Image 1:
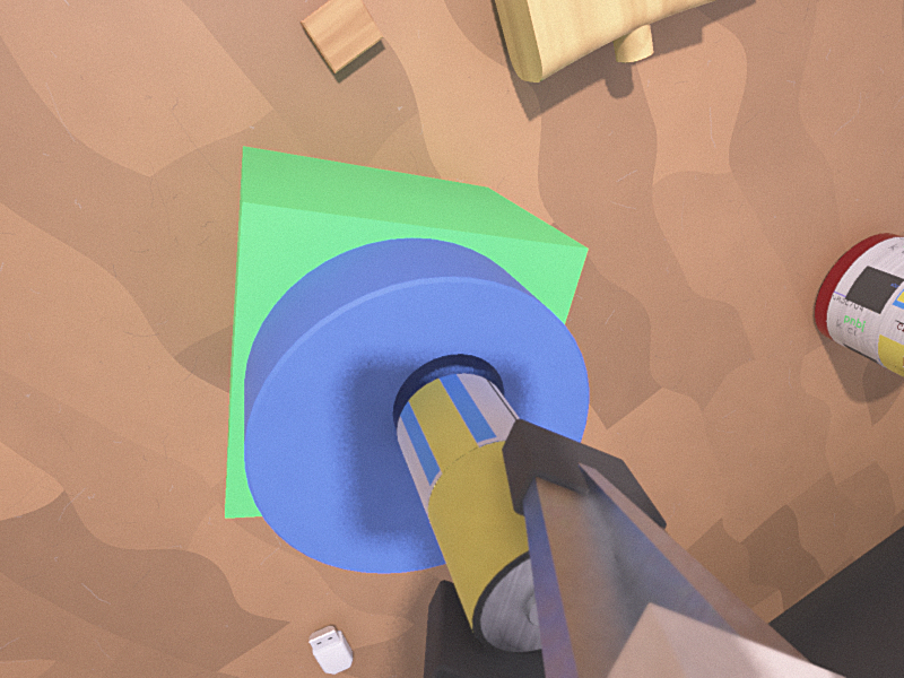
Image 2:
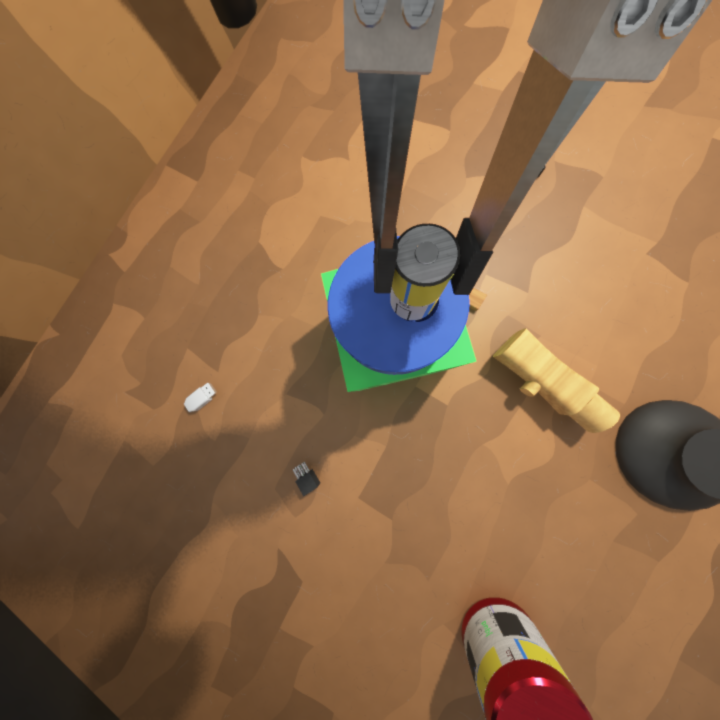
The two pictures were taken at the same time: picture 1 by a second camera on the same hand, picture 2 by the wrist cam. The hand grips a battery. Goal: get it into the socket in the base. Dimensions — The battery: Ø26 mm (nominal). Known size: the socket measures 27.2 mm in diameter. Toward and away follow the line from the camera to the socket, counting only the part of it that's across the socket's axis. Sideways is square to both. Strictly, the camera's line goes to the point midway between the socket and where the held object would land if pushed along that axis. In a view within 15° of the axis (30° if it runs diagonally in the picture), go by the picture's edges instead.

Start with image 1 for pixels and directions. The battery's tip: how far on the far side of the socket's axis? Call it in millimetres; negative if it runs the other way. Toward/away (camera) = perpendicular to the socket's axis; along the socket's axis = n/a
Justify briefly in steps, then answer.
Image 1: tip at (452, 422), socket at (450, 405)
Image 2: tip at (412, 298), socket at (415, 299)
Let g be the gap along the axis, d the offset away from image 1's camera, and s the offset to the right in image 1
s ≈ -1.4 mm
In image 1 it looks 3.5 mm out along the axis: 0.61 g + 0.79 d + 0.01 s = 3.5
In image 2 it looks 0.2 mm out along the axis: 0.35 g - 0.87 d - 0.35 s = 0.2
Solving: g = 3.5 mm, d = 1.7 mm
So: 1.7
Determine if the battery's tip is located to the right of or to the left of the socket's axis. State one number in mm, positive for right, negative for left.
-1.4
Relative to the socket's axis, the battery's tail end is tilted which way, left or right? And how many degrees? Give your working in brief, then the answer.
Tip at (452, 422)
30 mm back along its center line: (502, 512)
If it were straight, that would be at (501, 512)
The difference has a component of 0.8 px right
At about 5.4 px/mm, that's 0.8 / 5.4 = 0.1 mm
Its tail end leans asin(0.1 / 30) = 0° that way
So: 0°
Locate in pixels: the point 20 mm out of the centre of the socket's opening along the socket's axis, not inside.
(479, 458)
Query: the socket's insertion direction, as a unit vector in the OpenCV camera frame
[-0.31, -0.45, 0.83]
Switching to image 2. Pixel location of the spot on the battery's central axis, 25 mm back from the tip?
(418, 280)
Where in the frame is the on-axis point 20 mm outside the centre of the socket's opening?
(420, 286)
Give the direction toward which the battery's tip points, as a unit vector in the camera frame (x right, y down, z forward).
[0.10, 0.11, 0.99]
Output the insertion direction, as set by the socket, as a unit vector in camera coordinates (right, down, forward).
[0.10, 0.11, 0.99]
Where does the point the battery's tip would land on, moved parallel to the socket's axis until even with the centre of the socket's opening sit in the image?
(411, 300)
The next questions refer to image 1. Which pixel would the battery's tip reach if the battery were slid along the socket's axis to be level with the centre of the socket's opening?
(447, 413)
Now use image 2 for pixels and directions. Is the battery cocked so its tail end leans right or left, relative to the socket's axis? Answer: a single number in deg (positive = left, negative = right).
0
